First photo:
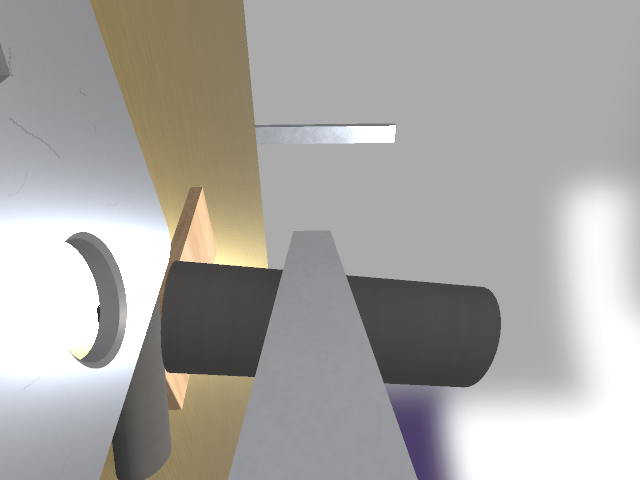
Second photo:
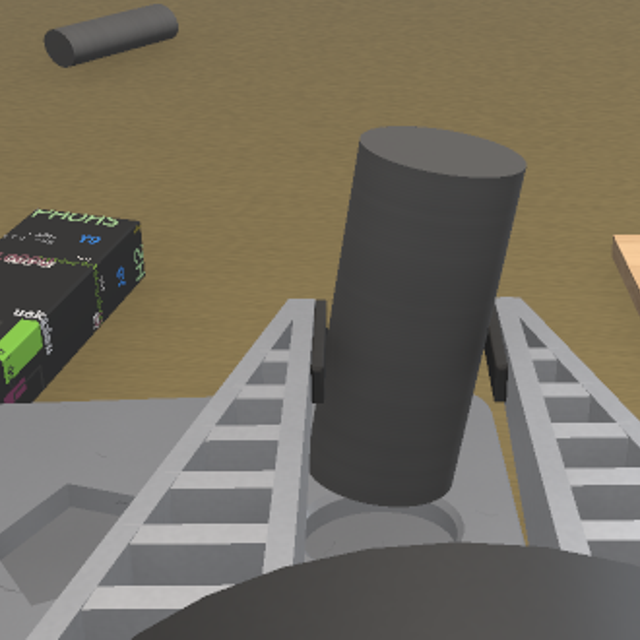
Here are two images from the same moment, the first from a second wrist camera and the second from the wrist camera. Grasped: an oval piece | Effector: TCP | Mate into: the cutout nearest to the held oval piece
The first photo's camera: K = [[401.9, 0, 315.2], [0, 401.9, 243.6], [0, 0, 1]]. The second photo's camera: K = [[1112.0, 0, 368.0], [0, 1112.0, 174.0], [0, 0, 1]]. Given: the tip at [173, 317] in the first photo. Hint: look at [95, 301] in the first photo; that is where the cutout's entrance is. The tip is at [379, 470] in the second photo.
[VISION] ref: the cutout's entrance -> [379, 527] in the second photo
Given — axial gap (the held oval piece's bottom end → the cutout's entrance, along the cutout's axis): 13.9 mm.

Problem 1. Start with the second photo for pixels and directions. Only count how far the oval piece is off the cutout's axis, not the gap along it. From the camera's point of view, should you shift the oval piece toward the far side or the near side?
The far side

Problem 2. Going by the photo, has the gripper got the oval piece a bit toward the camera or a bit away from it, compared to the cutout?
A bit toward the camera, 3.7 mm.

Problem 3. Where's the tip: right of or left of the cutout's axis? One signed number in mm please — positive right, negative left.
0.1

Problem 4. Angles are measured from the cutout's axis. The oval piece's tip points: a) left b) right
a

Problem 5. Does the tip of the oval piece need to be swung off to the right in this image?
Yes.

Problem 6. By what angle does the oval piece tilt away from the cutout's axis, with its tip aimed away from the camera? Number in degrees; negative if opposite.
-0.7

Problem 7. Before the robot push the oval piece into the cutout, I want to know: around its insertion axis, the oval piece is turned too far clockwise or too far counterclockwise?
Too far clockwise

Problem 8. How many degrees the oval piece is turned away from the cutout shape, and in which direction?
2.5° clockwise
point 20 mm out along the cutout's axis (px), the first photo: [215, 299]
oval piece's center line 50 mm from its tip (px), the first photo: [462, 337]
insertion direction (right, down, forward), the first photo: [-1.00, 0.02, -0.02]
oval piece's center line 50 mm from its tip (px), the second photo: [441, 158]
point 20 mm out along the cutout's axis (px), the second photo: [379, 421]
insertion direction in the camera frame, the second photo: [0.00, 0.91, 0.41]
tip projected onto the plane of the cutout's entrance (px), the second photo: [379, 544]
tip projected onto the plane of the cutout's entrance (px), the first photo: [87, 319]
